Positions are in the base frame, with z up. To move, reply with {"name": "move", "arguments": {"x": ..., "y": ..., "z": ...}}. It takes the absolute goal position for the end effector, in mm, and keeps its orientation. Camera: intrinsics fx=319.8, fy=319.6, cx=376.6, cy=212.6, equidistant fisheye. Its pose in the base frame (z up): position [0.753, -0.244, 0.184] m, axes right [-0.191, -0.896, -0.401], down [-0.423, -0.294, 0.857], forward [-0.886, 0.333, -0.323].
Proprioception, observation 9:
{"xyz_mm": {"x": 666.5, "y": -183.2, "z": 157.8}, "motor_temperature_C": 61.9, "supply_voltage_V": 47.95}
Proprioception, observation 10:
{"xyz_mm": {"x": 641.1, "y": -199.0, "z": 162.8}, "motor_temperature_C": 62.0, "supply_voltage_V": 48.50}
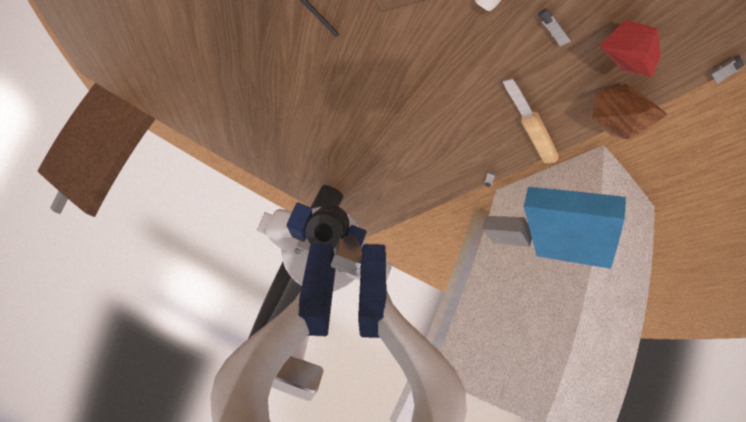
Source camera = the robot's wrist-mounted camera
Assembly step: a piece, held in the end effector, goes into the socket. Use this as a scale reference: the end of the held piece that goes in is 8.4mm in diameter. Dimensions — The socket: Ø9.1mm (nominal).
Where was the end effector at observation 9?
{"x": 666.5, "y": -183.2, "z": 157.8}
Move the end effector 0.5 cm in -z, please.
{"name": "move", "arguments": {"x": 641.1, "y": -199.0, "z": 157.8}}
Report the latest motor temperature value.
62.0 C
